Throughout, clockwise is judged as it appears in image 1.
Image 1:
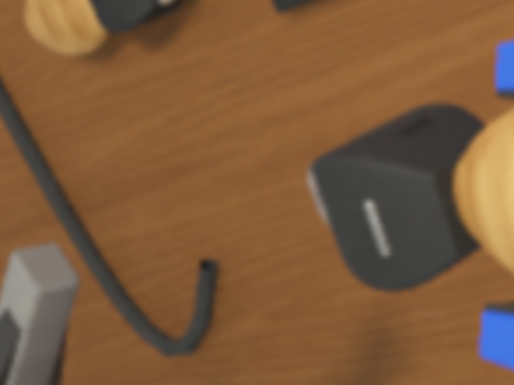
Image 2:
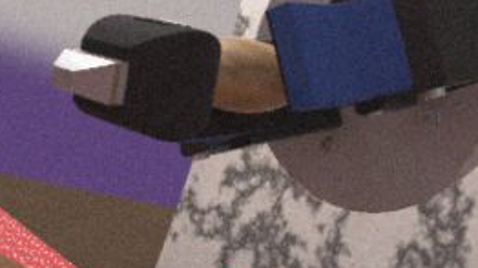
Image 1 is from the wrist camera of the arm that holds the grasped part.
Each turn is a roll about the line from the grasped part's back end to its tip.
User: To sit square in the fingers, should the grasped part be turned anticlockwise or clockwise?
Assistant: clockwise

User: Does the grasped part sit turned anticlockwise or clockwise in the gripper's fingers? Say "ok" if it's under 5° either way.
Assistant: anticlockwise
